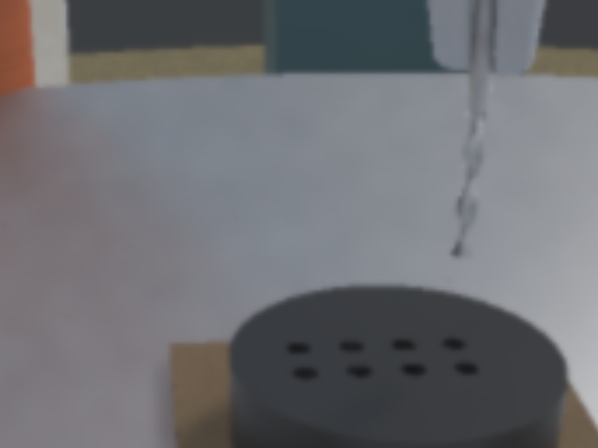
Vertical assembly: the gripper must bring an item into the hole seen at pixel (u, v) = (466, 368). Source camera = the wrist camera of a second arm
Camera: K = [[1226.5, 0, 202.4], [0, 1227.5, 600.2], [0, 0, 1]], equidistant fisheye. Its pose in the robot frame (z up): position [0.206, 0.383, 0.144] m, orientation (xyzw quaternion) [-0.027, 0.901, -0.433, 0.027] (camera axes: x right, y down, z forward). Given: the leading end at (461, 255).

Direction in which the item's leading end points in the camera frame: [-0.01, 0.79, 0.61]
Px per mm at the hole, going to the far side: 2.2
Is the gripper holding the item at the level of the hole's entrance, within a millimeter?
No
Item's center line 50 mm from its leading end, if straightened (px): (476, 20)
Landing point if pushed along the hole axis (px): (453, 349)
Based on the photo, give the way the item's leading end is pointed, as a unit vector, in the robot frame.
[0.04, 0.02, -1.00]
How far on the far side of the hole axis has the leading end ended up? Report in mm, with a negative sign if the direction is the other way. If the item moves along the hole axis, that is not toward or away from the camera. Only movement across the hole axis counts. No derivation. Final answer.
8.2
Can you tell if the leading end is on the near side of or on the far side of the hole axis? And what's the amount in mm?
Far side, 8.2 mm
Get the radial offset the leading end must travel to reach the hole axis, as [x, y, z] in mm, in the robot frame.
[-1.9, 8.6, 0.0]
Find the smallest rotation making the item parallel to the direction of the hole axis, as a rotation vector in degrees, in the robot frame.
[-1, 2, 0]
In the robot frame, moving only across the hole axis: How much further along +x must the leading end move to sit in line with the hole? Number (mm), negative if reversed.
-1.9
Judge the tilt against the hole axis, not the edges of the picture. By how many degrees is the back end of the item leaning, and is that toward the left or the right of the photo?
2°, toward the right.
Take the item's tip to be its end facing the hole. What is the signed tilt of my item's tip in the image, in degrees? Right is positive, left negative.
-2°
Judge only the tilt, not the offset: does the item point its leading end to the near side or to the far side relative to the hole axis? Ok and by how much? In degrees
Near side, 1°
